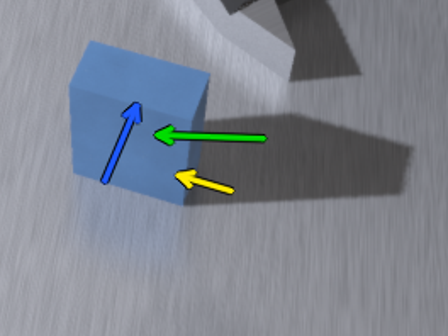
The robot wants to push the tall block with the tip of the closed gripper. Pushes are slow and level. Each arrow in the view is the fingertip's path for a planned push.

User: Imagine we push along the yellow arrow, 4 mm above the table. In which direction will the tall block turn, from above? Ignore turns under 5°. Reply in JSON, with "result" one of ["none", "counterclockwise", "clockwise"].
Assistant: {"result": "none"}

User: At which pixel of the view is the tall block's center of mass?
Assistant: (137, 125)

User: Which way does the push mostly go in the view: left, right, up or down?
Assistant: left

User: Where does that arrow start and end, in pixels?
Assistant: From (231, 191) to (178, 175)
